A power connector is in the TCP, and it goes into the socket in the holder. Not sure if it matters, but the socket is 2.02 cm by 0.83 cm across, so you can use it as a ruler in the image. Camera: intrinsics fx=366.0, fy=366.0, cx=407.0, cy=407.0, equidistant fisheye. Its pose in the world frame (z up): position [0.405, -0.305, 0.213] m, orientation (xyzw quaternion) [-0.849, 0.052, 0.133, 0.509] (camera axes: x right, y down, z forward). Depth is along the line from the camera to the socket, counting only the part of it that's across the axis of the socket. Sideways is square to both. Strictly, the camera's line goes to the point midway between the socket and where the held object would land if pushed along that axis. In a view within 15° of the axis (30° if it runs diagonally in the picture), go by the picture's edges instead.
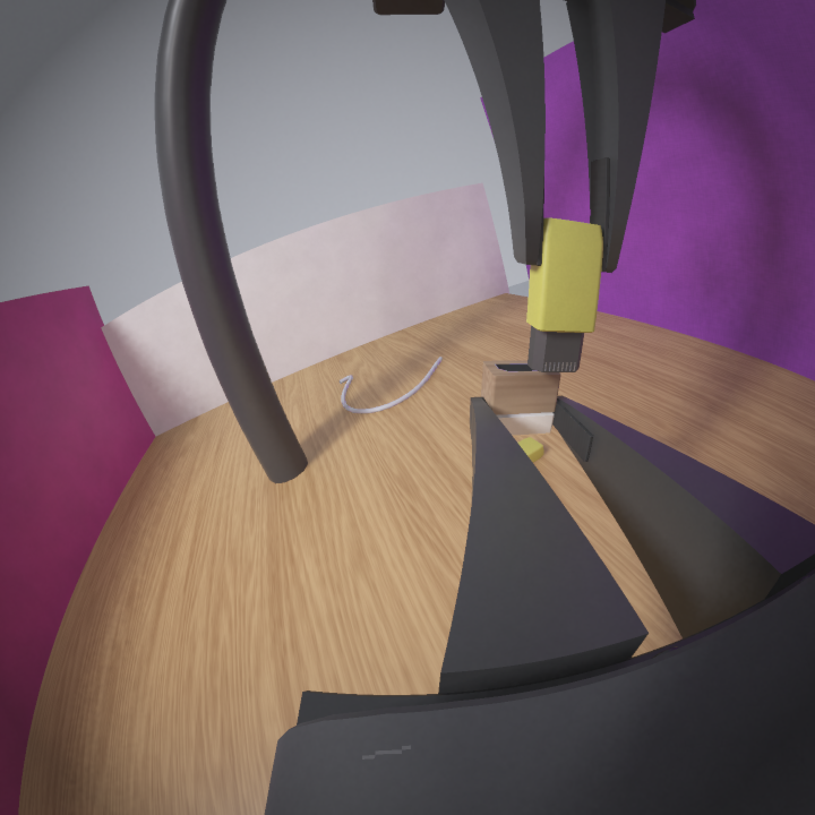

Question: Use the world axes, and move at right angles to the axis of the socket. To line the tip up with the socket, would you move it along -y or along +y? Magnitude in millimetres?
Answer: +y, 14 mm

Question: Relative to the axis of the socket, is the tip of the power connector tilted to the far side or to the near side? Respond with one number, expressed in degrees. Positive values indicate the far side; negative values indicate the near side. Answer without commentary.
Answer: 0

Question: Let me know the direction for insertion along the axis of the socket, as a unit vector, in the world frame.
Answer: [-0.26, -0.03, -0.96]

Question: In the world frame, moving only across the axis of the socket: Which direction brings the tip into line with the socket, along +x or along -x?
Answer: -x

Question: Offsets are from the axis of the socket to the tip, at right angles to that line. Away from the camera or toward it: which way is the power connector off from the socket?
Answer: toward

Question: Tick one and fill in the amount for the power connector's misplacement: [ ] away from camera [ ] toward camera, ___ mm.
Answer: Toward camera, 10 mm

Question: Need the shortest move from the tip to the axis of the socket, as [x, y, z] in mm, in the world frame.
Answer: [-8.7, 14.0, 1.9]

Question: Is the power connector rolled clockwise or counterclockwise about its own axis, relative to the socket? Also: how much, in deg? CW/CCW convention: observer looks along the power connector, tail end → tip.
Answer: 0°

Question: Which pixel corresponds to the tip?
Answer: (555, 368)

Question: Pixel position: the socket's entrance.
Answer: (521, 367)

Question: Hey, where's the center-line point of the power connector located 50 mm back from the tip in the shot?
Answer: (568, 229)

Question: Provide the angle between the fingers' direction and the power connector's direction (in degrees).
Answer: 0°

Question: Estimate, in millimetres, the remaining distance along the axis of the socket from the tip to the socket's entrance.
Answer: 5 mm

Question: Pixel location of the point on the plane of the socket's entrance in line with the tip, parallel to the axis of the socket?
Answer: (553, 381)

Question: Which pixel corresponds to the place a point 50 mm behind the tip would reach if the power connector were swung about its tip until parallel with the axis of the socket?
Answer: (568, 229)
